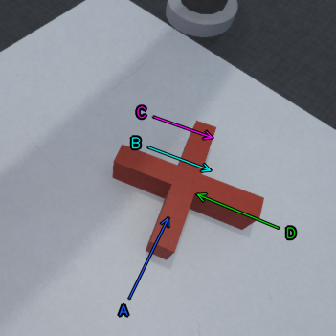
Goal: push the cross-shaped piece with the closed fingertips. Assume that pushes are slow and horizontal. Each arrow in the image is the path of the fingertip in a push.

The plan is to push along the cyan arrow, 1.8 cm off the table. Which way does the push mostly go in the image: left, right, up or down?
right

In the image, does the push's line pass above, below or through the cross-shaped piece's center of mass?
Above it

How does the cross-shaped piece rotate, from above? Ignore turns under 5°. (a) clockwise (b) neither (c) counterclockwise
a
